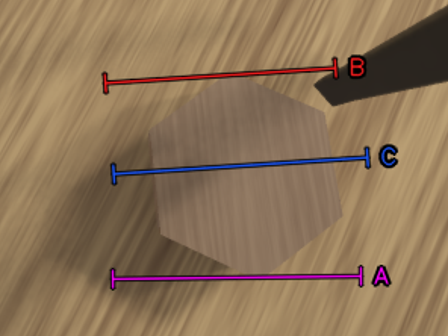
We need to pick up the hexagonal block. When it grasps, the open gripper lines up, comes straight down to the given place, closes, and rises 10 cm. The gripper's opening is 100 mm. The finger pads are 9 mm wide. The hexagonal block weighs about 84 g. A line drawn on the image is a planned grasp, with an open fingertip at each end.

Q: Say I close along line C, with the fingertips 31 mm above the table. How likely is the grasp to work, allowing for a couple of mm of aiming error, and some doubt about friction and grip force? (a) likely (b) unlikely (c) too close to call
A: a
